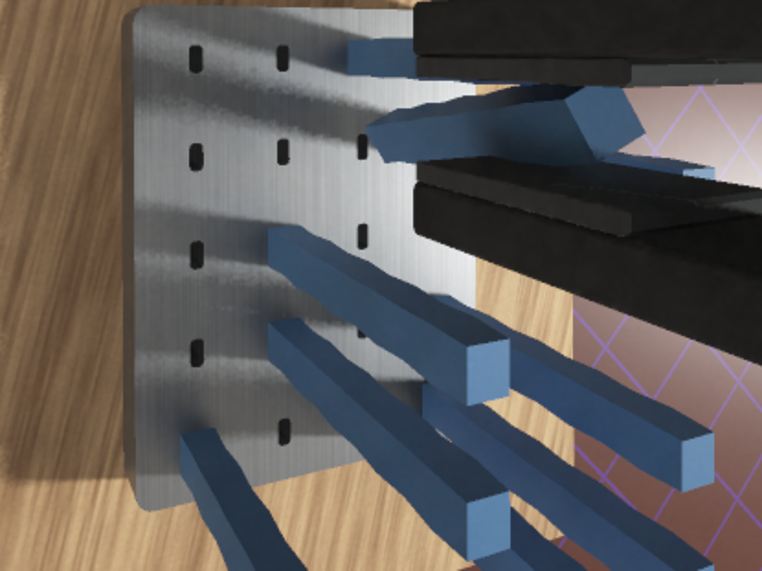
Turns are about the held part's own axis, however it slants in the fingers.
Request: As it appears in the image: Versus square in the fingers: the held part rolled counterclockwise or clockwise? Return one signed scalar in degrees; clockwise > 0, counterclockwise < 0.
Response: -26.5

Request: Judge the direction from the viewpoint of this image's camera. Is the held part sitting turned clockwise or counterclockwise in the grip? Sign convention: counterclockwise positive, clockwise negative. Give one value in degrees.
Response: 26.5

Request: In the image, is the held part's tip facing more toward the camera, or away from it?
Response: Away

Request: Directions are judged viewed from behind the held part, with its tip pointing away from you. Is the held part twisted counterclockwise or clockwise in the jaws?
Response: Counterclockwise
